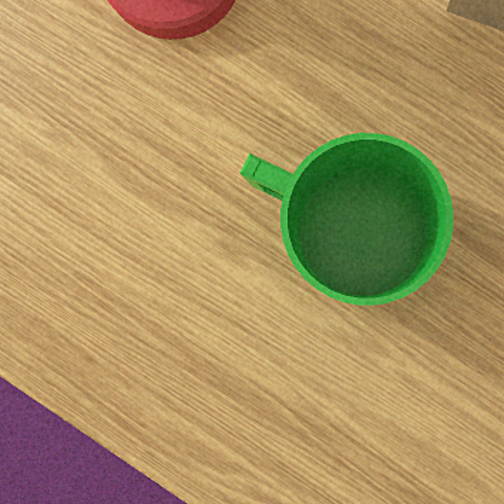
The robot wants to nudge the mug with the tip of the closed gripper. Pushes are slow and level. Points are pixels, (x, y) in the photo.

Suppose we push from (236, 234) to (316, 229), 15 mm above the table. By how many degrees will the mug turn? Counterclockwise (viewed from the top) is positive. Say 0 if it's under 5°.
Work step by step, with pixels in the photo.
In the photo, it goes mostly right.
The center of mass is at (355, 223).
The push's line passes through the center of mass.
Pushing right, through the center of mass, slides it with almost no turn.
Answer: 0
